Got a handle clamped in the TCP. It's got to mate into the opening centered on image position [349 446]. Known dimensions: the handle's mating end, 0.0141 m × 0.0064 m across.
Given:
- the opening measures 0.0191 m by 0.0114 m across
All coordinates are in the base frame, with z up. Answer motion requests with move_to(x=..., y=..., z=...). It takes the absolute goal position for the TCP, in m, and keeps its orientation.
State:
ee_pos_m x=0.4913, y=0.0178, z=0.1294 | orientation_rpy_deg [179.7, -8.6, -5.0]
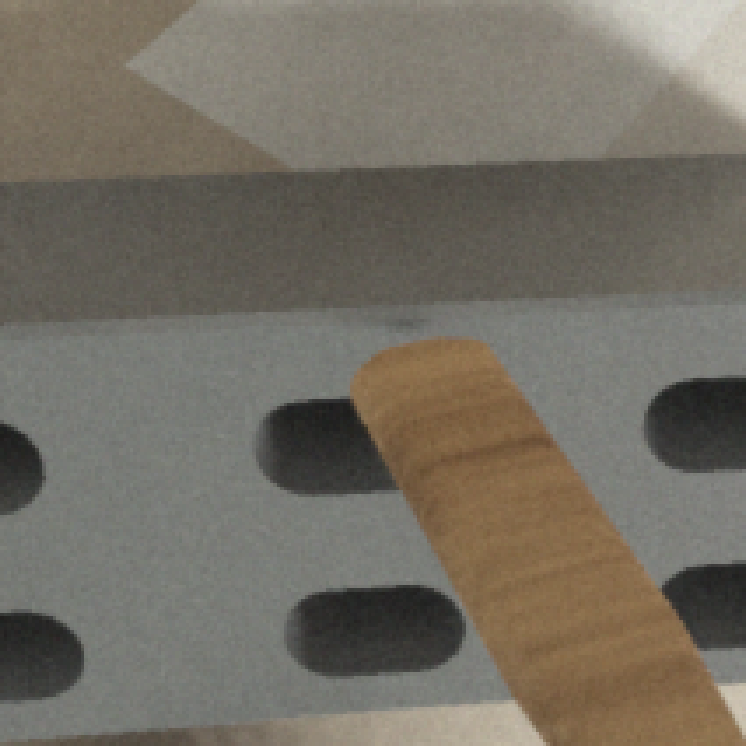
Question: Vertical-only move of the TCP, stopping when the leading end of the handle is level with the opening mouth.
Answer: move_to(x=0.4913, y=0.0178, z=0.1240)
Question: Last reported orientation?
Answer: [179.7, -8.6, -5.0]
